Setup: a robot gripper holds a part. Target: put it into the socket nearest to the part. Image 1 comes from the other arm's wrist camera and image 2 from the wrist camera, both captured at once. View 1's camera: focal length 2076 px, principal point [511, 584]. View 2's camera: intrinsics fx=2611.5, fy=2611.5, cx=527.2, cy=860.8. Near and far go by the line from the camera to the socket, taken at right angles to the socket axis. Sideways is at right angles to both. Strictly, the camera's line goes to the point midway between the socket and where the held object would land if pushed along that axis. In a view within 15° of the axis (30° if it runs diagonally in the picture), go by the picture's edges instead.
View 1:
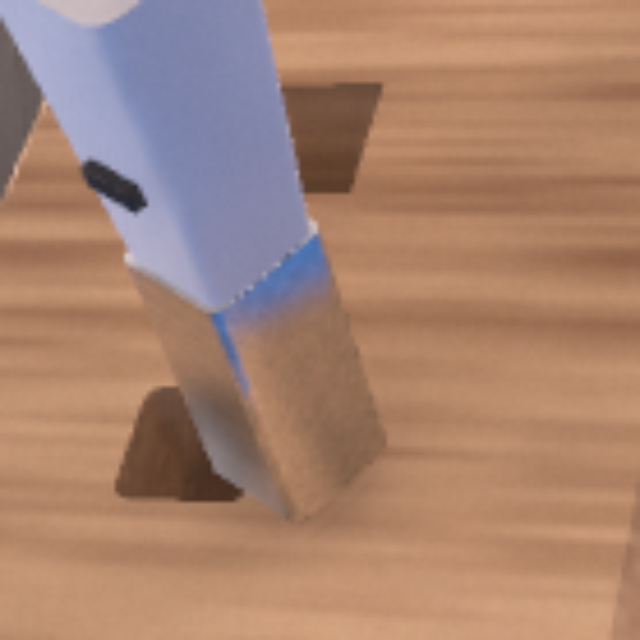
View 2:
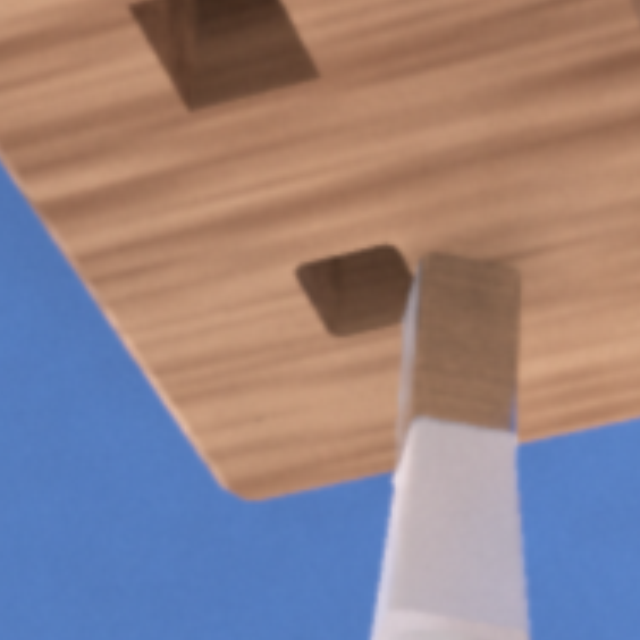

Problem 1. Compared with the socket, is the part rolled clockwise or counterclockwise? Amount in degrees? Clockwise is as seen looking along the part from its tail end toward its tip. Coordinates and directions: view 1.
32° clockwise

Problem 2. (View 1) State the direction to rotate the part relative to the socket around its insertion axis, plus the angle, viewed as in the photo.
counterclockwise, 32°

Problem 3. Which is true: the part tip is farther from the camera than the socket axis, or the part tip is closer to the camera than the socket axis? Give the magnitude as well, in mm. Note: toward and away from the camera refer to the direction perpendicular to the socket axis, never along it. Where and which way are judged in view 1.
7 mm closer

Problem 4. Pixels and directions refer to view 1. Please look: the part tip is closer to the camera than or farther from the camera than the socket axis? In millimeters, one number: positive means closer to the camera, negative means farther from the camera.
7

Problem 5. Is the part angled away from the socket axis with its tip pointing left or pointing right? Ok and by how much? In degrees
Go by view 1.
2° left

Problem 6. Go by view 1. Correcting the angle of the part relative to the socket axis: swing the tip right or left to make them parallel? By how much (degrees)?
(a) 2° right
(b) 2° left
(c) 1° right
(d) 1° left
a

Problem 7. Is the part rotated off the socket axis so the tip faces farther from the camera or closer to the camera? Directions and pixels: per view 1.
closer

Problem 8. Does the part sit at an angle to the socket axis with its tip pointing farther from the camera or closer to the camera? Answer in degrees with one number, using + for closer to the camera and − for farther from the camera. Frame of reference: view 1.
3

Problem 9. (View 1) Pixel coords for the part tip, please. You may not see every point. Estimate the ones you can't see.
[301, 457]

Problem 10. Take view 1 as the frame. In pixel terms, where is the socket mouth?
[194, 443]

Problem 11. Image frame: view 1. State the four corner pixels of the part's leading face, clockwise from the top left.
[213, 469], [304, 391], [390, 445], [298, 527]

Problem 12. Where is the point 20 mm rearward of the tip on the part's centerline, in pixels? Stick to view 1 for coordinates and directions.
[222, 247]

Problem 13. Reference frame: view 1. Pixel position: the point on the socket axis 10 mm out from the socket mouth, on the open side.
[150, 353]

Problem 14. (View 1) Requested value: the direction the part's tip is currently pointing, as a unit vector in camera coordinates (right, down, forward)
[0.17, 0.61, 0.78]

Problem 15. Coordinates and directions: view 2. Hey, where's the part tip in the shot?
[462, 295]

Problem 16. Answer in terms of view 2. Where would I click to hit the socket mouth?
[362, 291]

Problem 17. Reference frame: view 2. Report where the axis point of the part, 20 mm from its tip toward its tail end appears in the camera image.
[455, 457]

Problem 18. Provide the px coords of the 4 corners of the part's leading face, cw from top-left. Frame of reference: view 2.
[424, 249], [521, 268], [499, 338], [404, 320]

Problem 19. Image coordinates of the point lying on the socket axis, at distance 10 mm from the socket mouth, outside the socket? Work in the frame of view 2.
[359, 374]

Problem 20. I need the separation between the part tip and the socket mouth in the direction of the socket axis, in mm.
1

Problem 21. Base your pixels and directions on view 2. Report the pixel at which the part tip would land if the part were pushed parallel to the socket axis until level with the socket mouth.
[462, 283]

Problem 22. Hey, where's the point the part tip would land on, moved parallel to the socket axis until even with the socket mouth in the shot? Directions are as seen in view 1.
[306, 469]
